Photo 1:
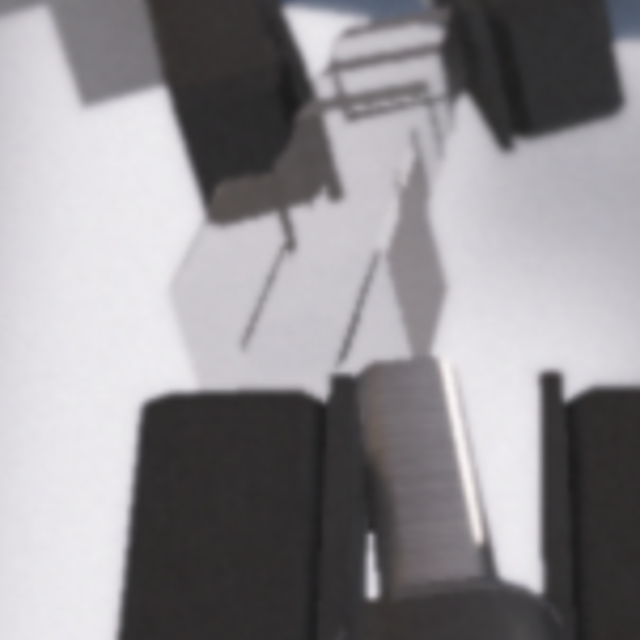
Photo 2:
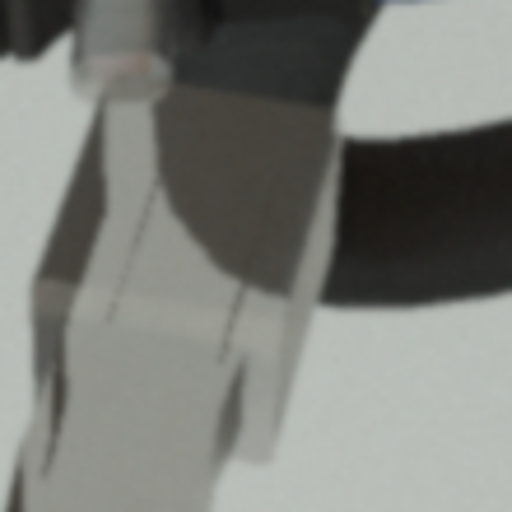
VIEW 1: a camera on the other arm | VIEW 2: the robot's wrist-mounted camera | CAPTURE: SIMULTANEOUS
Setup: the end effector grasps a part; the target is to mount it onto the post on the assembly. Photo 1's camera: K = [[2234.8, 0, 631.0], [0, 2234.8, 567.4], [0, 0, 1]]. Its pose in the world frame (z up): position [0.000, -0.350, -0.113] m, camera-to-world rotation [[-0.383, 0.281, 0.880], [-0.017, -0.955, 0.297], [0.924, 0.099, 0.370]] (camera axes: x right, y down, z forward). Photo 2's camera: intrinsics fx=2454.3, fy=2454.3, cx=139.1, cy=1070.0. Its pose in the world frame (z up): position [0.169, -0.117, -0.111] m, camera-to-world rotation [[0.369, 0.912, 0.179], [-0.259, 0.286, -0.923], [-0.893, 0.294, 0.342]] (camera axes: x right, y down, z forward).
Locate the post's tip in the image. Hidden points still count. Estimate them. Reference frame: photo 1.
(405, 378)
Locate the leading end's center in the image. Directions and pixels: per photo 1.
(295, 347)
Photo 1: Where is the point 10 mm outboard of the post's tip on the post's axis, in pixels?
(395, 319)
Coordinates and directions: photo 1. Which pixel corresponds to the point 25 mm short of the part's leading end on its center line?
(344, 214)
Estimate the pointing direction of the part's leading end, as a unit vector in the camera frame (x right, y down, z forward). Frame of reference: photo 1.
[-0.03, 0.51, -0.86]
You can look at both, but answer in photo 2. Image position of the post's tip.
(119, 88)
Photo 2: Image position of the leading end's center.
(221, 167)
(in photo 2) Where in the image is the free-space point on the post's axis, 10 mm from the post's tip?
(110, 185)
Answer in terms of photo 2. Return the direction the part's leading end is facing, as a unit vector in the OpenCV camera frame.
[0.23, -0.85, 0.48]
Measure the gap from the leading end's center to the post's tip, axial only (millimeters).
8
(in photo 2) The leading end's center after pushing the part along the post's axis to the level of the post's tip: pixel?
(225, 87)
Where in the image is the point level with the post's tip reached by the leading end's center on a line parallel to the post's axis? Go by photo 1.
(298, 398)
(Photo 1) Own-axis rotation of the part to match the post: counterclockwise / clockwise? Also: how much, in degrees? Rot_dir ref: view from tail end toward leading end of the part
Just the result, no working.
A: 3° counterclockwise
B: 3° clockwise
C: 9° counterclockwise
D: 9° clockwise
C
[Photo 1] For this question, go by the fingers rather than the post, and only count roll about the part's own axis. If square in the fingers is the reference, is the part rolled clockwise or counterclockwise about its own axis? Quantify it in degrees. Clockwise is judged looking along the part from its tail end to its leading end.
0°
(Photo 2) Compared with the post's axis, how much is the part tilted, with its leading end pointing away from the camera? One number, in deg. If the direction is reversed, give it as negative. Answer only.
-2
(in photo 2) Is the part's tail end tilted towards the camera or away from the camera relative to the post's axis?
Away
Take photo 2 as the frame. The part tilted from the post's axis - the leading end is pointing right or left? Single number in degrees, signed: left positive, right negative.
-10
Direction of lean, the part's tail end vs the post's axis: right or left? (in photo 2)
Left
